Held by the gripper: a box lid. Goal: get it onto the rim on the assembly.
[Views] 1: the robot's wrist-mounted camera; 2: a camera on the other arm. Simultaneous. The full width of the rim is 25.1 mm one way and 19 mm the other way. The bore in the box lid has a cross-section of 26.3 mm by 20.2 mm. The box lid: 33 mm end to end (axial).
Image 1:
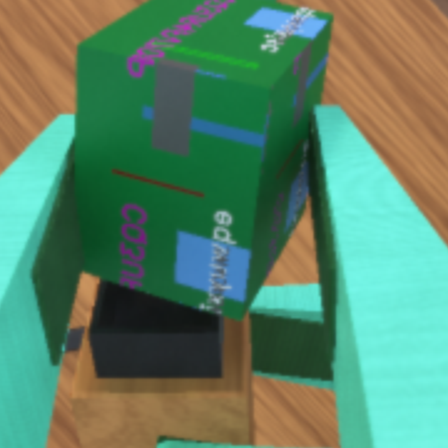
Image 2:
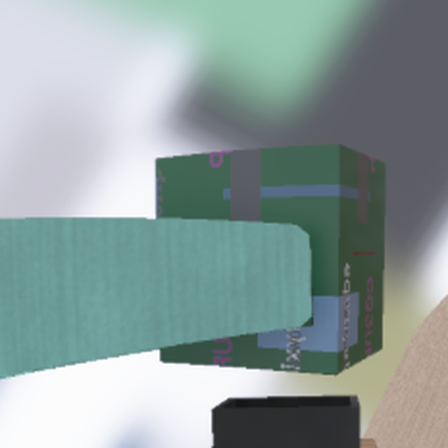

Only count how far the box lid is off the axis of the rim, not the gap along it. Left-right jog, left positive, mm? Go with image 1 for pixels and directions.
6.3 mm
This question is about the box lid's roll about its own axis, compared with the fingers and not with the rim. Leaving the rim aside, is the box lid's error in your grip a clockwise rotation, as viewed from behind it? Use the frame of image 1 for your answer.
Yes
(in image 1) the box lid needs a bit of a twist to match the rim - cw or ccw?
ccw
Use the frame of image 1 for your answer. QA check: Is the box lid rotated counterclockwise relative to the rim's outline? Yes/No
No
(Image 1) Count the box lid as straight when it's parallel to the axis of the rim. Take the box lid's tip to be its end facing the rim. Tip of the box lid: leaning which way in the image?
Left
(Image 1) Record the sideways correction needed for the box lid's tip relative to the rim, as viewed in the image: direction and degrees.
Right, 8°
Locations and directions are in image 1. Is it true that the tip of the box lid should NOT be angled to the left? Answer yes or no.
yes
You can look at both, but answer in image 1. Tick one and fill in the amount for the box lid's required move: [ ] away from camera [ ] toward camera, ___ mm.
Away from camera, 2.4 mm
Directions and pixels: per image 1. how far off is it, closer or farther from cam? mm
closer, 2.4 mm
